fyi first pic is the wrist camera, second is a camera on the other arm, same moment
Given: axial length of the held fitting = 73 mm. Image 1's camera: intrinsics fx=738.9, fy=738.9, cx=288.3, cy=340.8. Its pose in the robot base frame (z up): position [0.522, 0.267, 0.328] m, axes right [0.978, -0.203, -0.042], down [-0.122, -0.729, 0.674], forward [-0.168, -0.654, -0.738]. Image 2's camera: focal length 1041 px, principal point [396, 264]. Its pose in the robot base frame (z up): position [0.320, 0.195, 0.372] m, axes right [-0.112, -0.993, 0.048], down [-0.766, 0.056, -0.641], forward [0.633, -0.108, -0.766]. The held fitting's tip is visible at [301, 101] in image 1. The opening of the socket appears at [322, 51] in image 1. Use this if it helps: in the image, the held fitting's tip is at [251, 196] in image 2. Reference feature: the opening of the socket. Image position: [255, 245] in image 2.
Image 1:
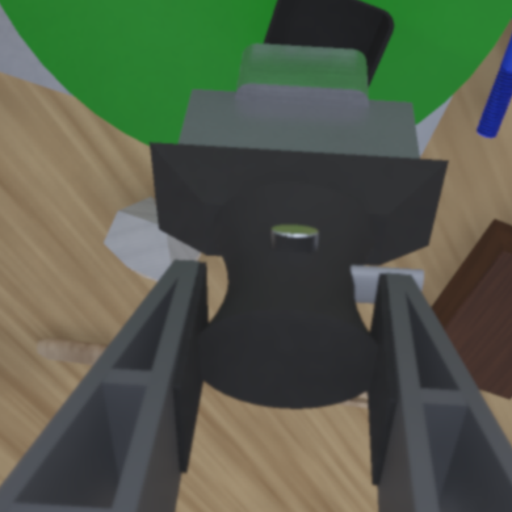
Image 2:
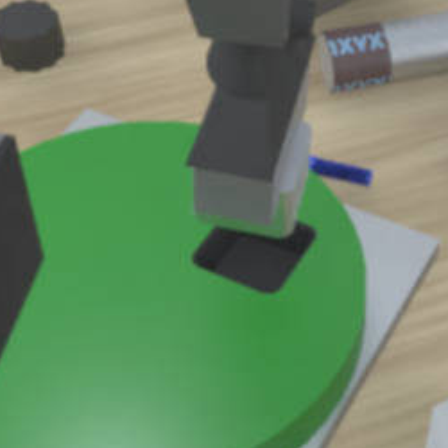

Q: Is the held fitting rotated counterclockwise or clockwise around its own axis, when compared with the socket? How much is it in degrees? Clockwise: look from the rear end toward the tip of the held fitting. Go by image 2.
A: counterclockwise, 17 deg

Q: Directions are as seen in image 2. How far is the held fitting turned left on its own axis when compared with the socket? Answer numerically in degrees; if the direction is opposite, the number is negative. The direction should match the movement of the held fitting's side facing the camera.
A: -17

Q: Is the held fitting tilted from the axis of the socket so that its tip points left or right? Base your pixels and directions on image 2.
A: left

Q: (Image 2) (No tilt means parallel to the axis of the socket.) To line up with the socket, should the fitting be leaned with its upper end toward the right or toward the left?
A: Its upper end should be leaned toward the left.

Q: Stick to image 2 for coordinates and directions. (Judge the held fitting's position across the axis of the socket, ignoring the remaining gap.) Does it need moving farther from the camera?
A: Yes.

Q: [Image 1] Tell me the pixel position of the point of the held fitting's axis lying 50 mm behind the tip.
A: [293, 256]

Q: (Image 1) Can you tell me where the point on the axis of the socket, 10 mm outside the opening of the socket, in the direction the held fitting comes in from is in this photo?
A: [321, 69]

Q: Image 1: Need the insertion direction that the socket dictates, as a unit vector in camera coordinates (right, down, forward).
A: [0.04, -0.67, 0.74]

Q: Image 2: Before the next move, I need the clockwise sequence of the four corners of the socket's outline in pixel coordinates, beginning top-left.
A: [238, 200], [317, 230], [273, 294], [190, 261]

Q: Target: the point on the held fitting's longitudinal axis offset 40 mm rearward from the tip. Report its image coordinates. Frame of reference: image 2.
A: [256, 74]

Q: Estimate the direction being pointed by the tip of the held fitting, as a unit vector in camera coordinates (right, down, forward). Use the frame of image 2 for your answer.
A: [-0.13, 0.63, 0.76]

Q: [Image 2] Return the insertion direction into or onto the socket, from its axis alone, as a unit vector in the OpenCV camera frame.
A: [-0.05, 0.64, 0.77]

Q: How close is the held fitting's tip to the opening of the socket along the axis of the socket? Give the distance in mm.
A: 24.0 mm

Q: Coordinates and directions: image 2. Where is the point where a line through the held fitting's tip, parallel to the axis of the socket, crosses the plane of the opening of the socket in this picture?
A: [257, 257]

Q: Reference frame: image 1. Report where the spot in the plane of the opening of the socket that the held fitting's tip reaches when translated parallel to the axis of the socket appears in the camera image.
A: [304, 56]

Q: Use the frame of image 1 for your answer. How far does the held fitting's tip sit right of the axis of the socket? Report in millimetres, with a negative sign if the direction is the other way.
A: -4.0

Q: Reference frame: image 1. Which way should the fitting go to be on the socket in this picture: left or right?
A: right

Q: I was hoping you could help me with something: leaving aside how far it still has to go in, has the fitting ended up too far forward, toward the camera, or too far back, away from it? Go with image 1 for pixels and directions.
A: back
